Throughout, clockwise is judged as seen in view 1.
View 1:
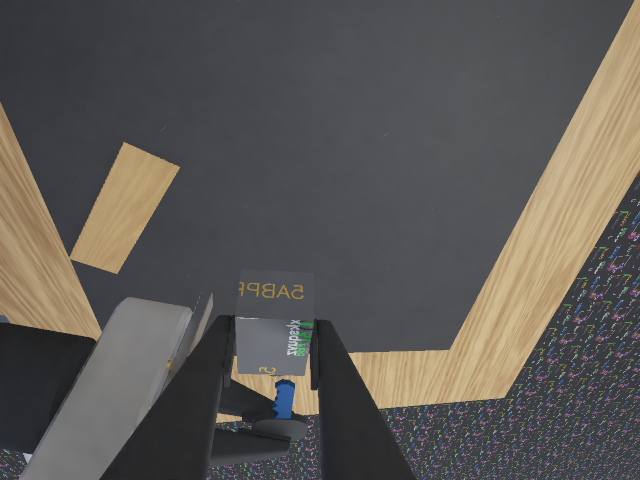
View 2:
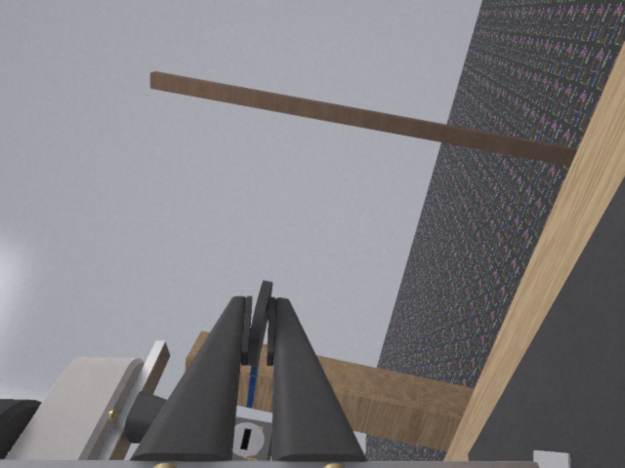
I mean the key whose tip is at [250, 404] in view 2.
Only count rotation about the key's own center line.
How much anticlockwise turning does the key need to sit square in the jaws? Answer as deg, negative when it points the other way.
-8.3

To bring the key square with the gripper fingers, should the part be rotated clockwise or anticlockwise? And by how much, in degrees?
8.3 degrees clockwise
